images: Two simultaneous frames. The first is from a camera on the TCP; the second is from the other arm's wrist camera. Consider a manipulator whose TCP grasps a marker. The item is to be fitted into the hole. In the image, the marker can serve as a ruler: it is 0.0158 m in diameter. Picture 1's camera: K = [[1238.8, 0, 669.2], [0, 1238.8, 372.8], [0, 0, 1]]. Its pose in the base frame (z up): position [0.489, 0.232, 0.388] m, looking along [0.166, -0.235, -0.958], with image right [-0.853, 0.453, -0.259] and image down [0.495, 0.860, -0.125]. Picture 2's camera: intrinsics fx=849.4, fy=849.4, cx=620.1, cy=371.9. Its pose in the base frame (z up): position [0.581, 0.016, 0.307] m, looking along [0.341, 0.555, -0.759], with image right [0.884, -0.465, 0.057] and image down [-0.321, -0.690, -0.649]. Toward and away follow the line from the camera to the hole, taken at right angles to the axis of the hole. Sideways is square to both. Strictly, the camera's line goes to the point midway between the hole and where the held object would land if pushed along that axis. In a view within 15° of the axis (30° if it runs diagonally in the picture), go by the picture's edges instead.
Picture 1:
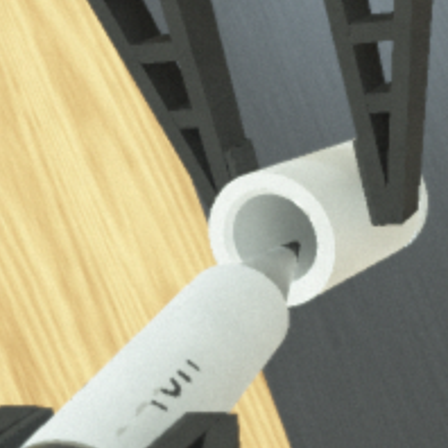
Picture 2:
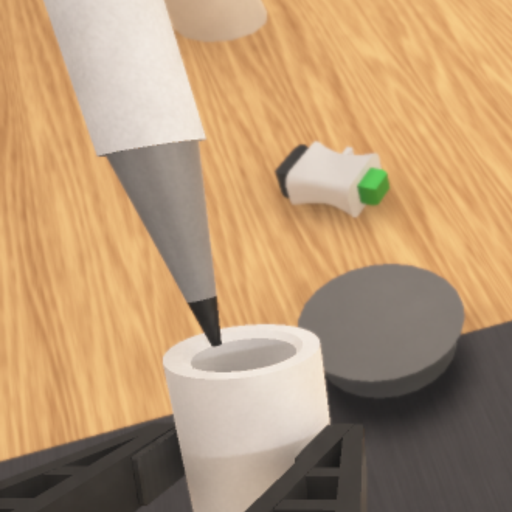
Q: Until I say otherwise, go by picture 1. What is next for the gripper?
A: Swing the marker's rear end 10 deg up in the image and 9 deg away from the camera, pivoting on its leading end. Move the marker 2.4 mm up in the image and 4.3 mm away from the camera. Then guide it straight in.
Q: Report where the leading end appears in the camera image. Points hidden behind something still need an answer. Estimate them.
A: [296, 244]
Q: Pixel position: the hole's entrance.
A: [271, 240]
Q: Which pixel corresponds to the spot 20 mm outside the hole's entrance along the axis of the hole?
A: [209, 267]
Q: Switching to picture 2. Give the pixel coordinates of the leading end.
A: [216, 345]
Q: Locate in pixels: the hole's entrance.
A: [243, 349]
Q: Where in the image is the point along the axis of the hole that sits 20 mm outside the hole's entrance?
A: [224, 233]
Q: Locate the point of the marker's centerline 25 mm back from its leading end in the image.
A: [169, 197]
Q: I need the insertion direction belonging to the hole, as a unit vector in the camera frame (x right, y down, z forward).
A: [-0.03, 0.92, 0.40]
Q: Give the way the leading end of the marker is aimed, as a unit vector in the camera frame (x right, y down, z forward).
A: [0.17, 0.94, 0.29]
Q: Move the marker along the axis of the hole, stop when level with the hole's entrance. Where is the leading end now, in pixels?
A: [217, 347]
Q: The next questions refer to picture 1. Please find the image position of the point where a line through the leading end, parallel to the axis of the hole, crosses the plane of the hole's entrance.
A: [296, 244]
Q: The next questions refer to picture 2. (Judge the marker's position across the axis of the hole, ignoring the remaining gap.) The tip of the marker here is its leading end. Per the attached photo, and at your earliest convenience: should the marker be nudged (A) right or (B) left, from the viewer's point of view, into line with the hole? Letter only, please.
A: A
